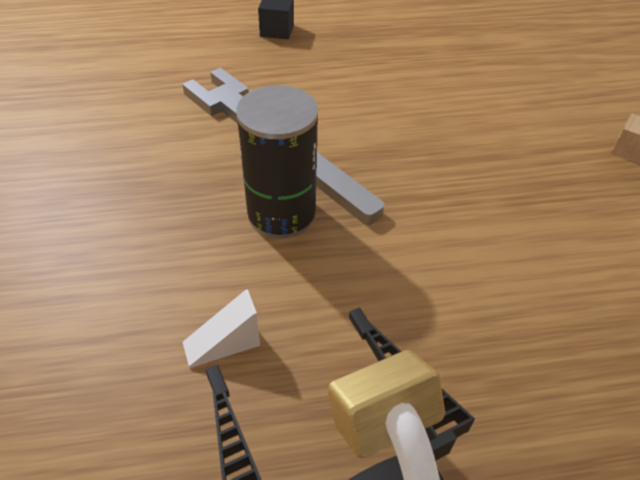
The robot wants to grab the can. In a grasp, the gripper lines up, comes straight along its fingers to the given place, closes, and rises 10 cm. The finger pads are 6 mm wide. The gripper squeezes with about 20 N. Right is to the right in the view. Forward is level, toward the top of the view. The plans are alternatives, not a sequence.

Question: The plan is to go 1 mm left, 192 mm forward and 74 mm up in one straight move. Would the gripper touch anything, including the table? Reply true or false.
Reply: false

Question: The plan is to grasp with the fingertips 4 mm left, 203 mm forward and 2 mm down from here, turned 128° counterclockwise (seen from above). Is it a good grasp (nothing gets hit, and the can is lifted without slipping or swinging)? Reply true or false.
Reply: false

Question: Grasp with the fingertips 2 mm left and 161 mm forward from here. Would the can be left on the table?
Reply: Yes
